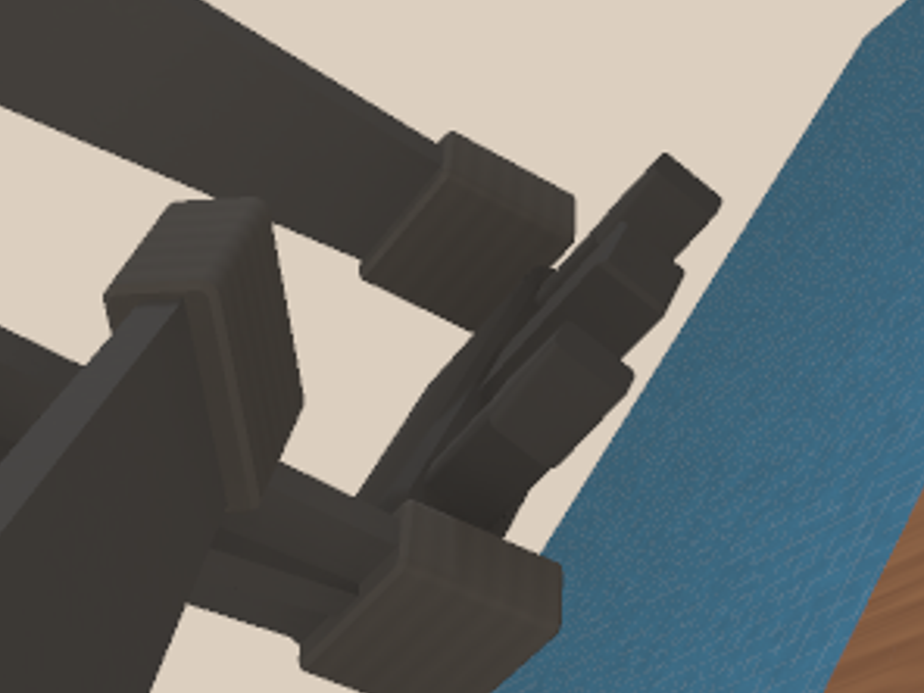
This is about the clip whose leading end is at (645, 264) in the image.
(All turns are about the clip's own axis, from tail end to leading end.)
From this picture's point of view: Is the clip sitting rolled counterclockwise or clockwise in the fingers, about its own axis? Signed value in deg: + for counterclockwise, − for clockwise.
-19

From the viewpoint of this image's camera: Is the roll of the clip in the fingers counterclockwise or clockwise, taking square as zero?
clockwise
